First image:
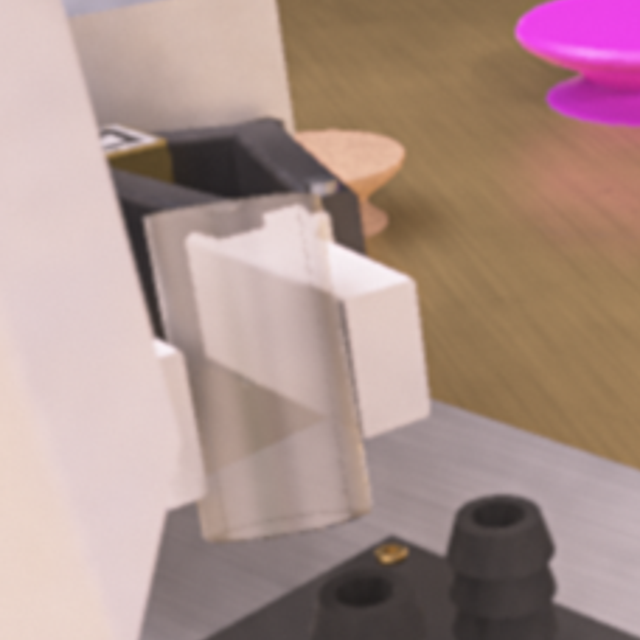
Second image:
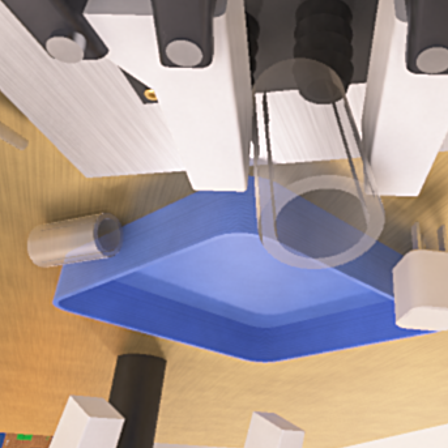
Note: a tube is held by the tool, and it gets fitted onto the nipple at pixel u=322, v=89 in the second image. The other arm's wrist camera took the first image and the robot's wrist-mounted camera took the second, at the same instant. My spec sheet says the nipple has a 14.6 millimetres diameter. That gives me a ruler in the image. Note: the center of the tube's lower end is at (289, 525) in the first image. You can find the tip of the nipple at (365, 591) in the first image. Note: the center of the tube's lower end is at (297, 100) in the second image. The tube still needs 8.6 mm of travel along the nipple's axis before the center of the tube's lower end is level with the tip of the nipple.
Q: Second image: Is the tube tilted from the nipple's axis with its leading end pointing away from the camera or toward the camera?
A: Away
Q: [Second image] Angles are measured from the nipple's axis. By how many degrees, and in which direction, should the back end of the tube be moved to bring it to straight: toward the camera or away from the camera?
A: 20°, away from the camera
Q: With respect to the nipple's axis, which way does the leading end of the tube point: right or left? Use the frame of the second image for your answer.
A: Left
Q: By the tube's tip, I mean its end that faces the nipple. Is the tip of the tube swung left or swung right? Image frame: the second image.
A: It's swung left.
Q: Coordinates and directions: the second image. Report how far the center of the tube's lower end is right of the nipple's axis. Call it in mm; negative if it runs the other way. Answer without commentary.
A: -5
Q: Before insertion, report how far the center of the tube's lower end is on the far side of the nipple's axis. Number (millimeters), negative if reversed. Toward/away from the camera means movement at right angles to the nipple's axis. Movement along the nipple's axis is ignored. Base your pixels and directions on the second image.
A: -7
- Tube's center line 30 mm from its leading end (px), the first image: (244, 273)
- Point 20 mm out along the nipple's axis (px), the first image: (348, 443)
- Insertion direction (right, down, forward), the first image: [0.03, 0.87, 0.49]
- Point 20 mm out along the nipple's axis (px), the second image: (322, 163)
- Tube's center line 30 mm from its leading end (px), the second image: (315, 192)
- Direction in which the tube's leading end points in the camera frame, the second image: [-0.11, -0.58, 0.80]
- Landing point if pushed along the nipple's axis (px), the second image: (298, 69)
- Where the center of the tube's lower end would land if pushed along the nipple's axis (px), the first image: (297, 587)
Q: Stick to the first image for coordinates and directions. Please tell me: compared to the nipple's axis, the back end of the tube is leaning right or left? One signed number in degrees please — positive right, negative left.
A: -3
